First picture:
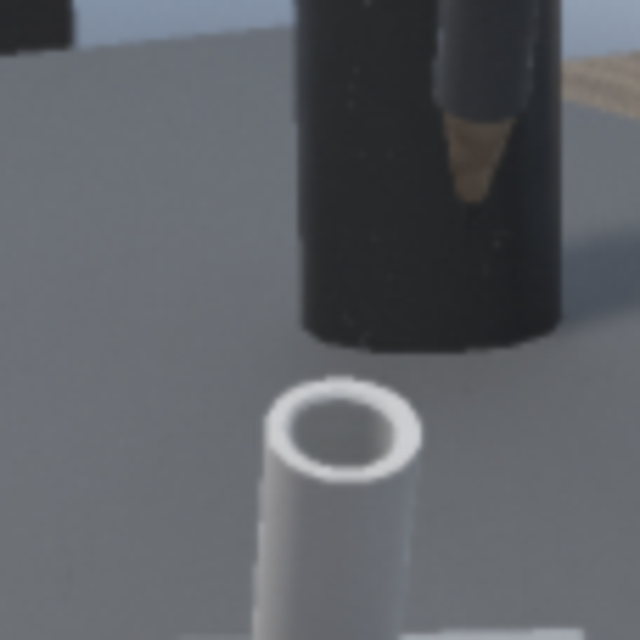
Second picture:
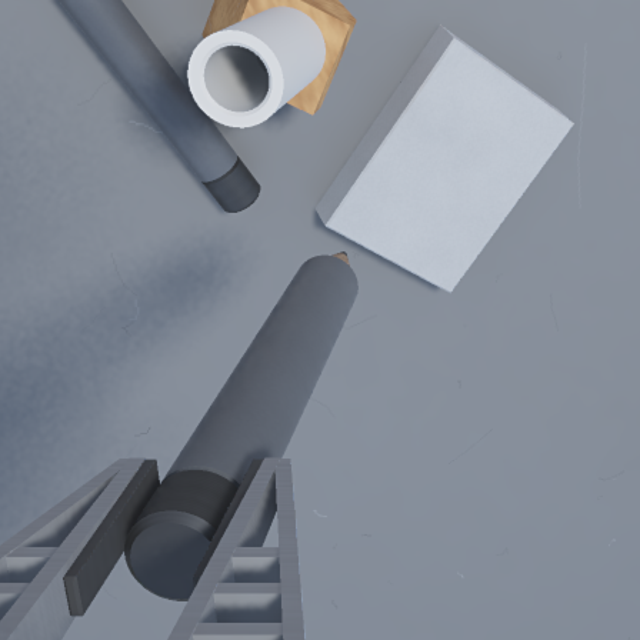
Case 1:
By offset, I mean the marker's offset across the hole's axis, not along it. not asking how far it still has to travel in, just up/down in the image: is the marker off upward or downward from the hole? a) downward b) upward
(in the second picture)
a
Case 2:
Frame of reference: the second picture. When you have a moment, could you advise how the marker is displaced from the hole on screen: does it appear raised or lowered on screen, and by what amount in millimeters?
Lowered, 34.7 mm
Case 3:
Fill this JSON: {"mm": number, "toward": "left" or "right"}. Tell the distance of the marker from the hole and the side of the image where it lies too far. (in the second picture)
{"mm": 19.8, "toward": "right"}
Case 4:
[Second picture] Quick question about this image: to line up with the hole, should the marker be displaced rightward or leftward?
It should be displaced leftward.
